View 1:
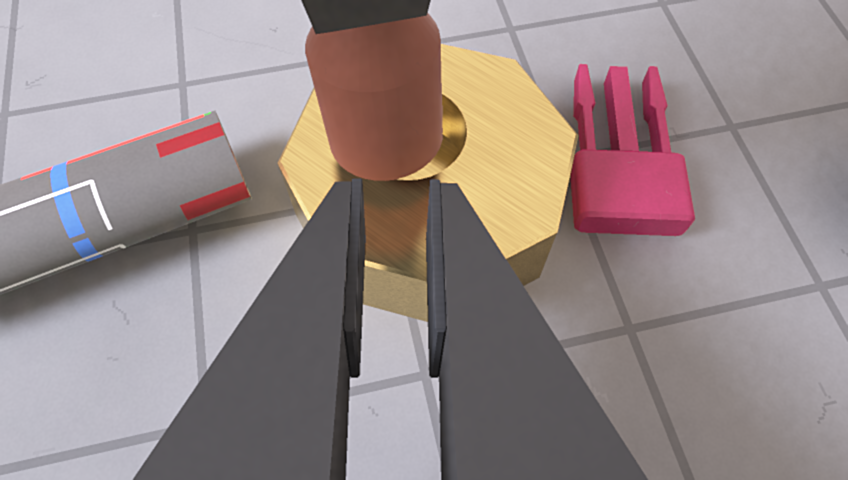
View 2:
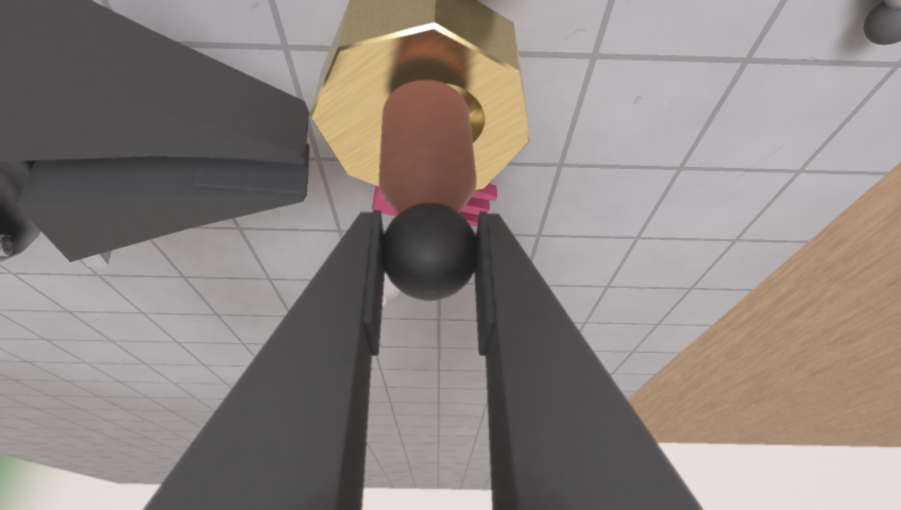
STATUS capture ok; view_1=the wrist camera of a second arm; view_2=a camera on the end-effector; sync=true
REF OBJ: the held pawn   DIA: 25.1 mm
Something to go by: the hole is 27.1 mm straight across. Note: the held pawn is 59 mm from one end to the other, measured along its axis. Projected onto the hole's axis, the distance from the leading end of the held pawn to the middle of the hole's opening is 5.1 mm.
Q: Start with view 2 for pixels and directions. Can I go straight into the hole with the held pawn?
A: Not yet. Swing the held pawn's tail end 3° to the left, pivoting on its leading end. Move the held pawn 4.4 mm to the right and 5.7 mm away from the viewer. Then push it straight in.
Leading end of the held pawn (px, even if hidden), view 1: [385, 135]
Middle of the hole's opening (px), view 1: [408, 130]
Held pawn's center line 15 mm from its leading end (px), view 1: [379, 86]
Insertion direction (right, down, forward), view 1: [0.00, 0.46, 0.89]
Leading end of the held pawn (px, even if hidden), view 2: [426, 117]
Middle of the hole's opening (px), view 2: [440, 121]
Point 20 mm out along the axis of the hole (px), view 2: [438, 169]
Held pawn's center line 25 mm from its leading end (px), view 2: [427, 180]
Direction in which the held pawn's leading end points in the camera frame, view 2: [-0.05, -0.82, 0.57]
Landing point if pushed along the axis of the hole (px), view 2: [426, 105]
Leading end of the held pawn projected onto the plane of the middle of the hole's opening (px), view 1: [387, 149]
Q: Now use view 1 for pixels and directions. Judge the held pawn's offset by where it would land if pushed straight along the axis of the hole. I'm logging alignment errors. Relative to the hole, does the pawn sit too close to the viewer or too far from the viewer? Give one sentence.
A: It sits too close to the viewer.
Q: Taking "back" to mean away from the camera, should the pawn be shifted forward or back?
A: back
